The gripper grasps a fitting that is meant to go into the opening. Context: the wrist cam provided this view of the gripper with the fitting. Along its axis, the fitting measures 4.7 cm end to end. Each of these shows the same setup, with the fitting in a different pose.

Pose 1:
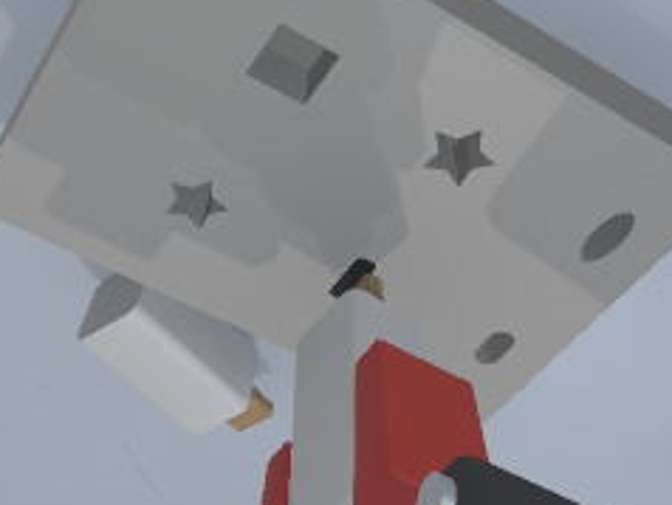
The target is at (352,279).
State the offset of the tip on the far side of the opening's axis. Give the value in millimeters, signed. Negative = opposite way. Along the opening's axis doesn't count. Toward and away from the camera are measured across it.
-1.9

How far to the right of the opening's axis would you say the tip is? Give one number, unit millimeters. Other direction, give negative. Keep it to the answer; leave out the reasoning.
1.1

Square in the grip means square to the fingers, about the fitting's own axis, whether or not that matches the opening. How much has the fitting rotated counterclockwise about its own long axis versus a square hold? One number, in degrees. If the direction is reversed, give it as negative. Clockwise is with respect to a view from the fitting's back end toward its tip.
-6

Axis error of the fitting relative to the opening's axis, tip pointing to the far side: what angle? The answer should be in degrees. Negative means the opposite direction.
5

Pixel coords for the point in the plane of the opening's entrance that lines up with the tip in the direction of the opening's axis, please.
(358,272)

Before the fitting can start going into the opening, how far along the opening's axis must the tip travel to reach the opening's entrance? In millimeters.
5.3 mm

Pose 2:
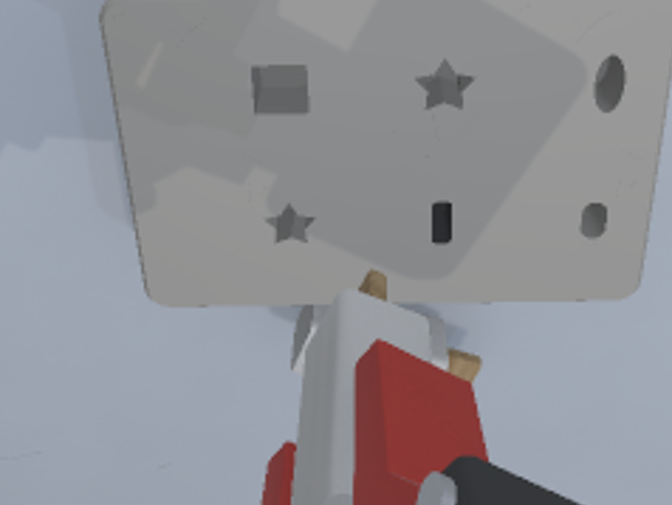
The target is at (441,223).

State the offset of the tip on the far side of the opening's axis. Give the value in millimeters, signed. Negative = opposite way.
-9.6

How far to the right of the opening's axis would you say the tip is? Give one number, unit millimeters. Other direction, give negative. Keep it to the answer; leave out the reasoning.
-15.9

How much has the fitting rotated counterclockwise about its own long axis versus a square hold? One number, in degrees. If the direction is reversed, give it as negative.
8

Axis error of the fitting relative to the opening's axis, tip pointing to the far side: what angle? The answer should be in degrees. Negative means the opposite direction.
2

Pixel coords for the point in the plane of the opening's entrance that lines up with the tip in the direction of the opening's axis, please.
(366,191)

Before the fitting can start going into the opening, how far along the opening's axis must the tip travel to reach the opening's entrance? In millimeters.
29.9 mm

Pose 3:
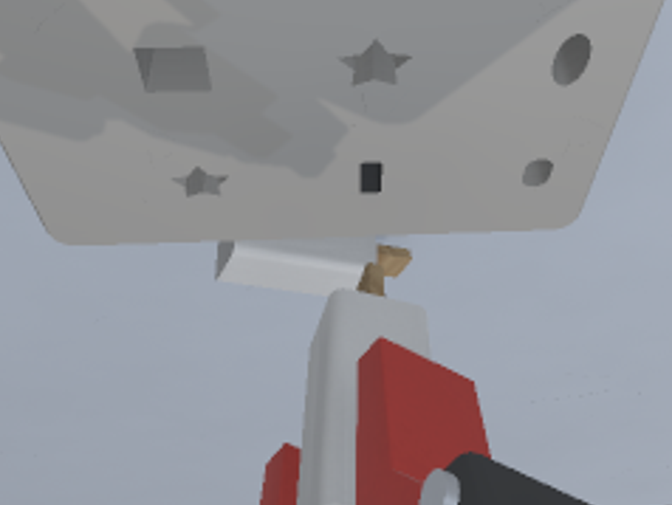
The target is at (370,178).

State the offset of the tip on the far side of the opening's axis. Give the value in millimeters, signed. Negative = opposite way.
1.7

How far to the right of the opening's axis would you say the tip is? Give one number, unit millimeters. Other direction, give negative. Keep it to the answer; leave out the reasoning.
-1.7

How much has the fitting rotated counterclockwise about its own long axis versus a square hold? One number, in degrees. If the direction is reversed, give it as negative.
16

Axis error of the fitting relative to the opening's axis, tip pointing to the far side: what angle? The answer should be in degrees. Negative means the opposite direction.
21

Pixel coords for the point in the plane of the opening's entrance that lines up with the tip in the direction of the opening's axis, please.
(362,183)

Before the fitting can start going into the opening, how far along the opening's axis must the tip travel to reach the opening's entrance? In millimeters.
21.3 mm

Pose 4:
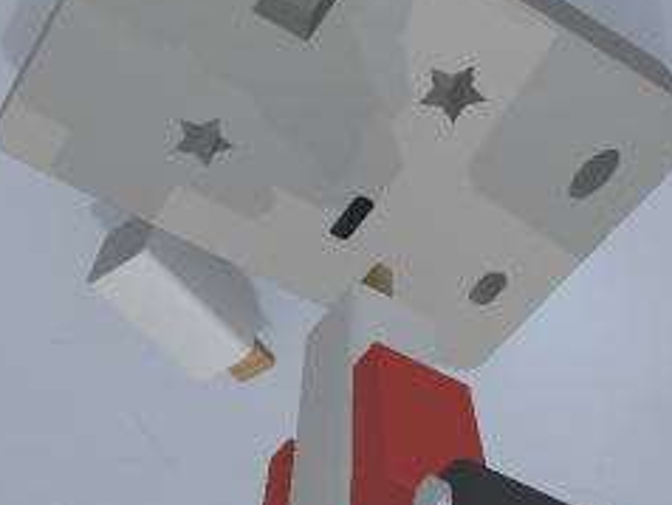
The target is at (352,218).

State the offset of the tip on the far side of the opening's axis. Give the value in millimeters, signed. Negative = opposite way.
1.9

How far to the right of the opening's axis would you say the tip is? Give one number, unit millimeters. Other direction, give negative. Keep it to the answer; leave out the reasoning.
3.5

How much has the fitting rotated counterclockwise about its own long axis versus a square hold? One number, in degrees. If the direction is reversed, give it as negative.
0

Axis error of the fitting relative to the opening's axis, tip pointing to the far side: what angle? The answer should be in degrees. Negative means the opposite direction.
0

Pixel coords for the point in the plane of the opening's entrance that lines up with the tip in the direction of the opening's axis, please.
(369,225)

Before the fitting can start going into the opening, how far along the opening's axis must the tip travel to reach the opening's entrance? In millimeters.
15.8 mm

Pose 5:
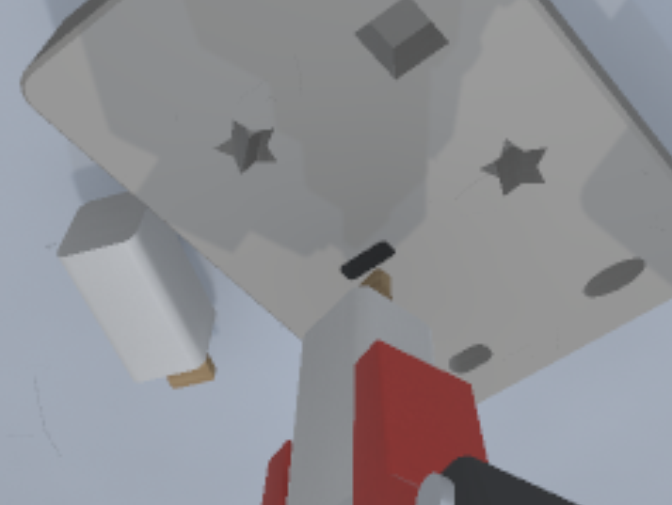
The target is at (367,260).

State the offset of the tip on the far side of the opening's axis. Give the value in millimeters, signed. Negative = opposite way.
-0.1

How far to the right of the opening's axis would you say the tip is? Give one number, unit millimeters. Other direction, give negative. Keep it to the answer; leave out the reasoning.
-0.1

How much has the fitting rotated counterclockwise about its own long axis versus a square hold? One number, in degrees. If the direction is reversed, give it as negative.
-6

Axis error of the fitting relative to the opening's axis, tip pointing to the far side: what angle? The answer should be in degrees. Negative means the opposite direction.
2

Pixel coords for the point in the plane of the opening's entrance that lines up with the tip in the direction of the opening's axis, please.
(366,260)

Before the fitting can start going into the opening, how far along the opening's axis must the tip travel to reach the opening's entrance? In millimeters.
7.2 mm

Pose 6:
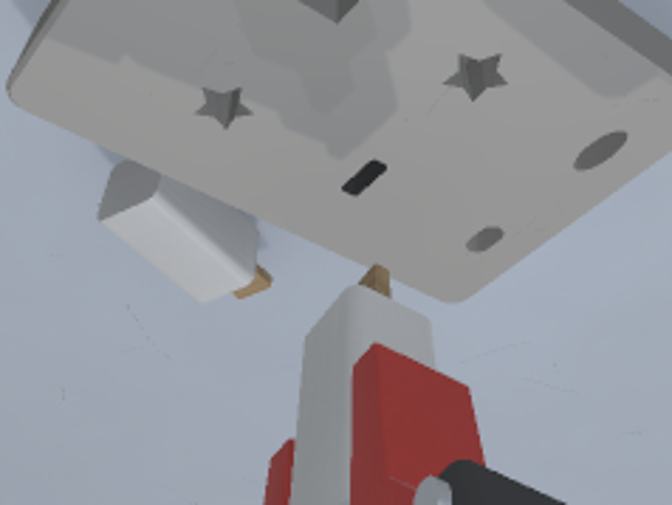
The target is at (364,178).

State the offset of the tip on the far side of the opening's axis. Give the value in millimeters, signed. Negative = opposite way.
1.6

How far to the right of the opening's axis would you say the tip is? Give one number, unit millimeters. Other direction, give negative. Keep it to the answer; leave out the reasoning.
0.1

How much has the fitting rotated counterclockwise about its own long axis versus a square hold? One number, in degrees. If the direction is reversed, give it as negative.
0

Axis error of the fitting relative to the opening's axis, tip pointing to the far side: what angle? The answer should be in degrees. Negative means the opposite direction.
11

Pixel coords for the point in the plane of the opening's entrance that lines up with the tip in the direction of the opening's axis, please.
(364,183)

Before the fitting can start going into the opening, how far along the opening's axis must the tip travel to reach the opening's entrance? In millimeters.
24.0 mm
